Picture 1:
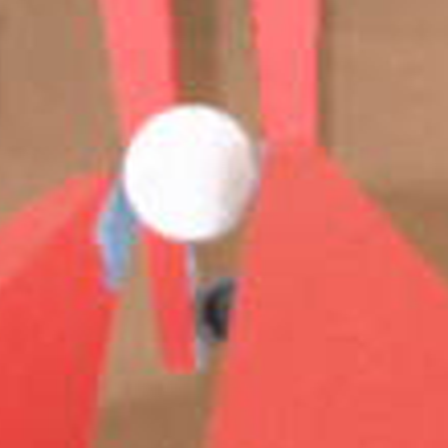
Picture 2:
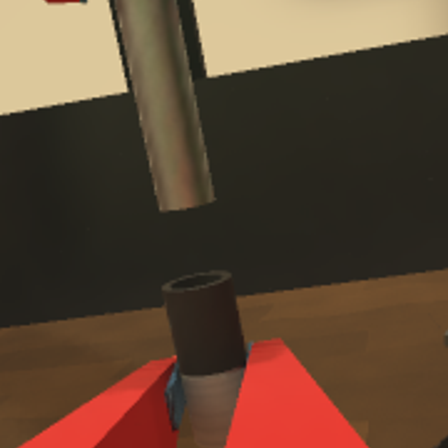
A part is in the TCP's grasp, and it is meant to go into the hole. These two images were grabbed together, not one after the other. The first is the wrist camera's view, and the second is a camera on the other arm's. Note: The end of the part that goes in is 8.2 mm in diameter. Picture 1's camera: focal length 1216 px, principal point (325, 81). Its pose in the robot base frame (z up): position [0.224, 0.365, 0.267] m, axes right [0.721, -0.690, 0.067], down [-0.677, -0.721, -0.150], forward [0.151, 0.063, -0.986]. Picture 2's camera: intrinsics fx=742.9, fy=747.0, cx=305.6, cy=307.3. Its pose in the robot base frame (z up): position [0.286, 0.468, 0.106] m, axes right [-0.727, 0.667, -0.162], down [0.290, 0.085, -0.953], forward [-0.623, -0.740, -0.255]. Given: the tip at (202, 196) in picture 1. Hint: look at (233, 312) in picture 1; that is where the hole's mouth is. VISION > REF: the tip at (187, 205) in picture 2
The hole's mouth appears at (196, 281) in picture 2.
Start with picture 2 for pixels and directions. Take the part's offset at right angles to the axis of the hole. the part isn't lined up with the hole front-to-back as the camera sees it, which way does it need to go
back, away from the camera

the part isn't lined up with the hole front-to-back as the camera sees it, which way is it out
forward, toward the camera
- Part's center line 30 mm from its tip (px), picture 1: (193, 179)
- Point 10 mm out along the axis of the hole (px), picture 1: (233, 314)
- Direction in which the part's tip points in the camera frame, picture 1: [-0.07, 0.16, 0.98]
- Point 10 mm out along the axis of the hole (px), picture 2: (184, 223)
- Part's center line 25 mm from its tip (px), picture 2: (150, 22)
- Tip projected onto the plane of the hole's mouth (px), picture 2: (207, 302)
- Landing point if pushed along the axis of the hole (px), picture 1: (206, 203)

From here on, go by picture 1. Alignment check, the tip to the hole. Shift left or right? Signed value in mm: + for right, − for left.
4.4
